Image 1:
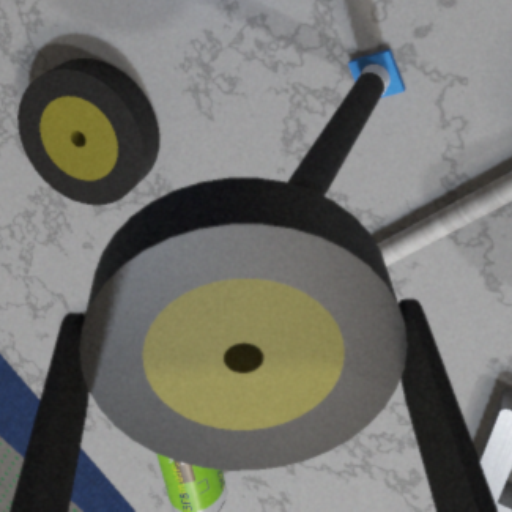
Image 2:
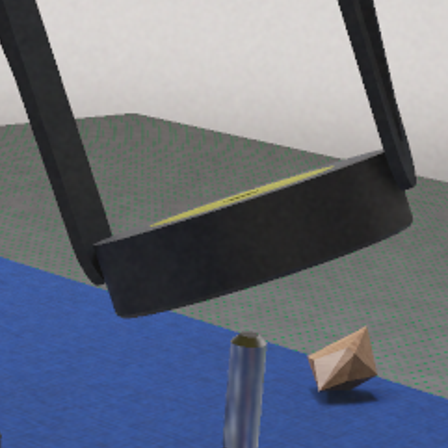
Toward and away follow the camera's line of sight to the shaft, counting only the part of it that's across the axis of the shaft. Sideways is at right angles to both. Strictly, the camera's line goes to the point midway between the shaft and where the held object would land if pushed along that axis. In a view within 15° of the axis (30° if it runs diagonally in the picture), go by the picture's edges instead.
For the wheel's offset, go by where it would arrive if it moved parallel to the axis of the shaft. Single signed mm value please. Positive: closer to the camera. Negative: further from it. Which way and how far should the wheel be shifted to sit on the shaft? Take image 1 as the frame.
3.8
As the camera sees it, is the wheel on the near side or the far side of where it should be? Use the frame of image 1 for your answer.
the far side
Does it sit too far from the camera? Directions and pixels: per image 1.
Yes.
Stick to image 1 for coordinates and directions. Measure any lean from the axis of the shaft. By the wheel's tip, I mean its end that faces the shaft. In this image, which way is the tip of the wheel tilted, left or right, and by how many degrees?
Left, 23 degrees
